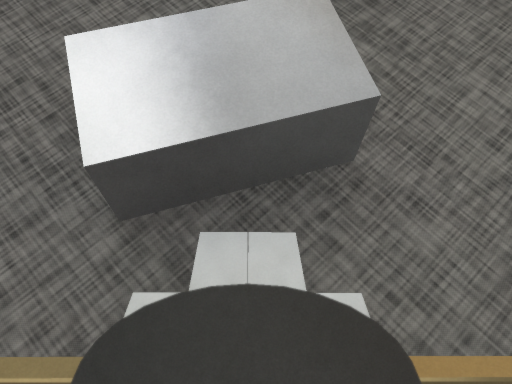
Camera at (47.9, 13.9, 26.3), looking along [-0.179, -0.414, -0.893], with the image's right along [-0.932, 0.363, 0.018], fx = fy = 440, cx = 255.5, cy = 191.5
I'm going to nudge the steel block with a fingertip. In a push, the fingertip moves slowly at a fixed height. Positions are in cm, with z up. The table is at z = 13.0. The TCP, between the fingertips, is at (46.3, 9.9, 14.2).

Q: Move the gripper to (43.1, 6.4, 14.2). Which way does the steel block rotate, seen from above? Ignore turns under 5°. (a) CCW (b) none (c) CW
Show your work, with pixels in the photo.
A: The push goes from (247, 250) to (301, 124).
In the photo, it goes mostly up.
The center of mass is at (221, 103). Projected to the push's height, it's at (222, 114).
The push's line passes right of the center of mass.
Pushing up, right of the center of mass, turns it counterclockwise.
Answer: a
